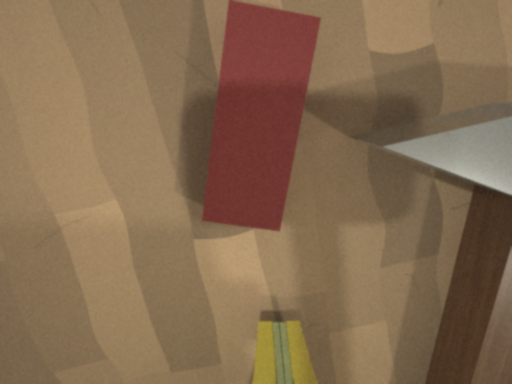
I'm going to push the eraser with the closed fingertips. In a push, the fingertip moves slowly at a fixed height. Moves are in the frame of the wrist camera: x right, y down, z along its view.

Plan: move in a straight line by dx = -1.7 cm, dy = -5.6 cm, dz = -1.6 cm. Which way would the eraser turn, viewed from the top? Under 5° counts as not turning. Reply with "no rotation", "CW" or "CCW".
CW
